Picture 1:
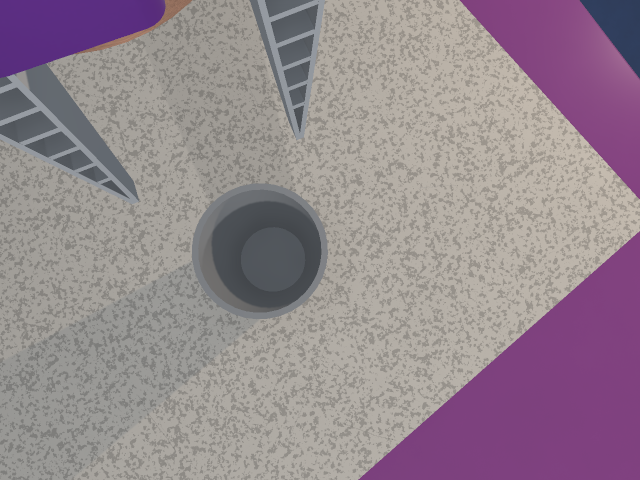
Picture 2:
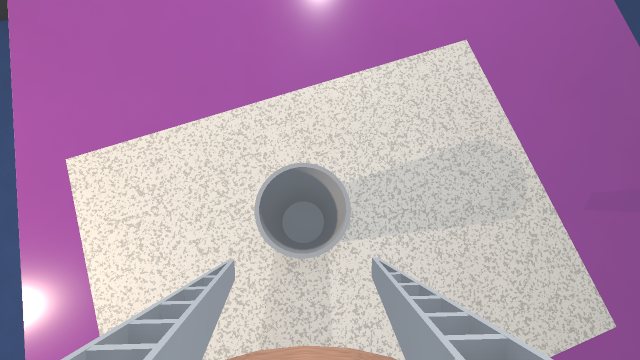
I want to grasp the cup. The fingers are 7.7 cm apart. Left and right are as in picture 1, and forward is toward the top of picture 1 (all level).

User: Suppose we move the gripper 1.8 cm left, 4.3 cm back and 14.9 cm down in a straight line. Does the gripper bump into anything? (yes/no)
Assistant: yes
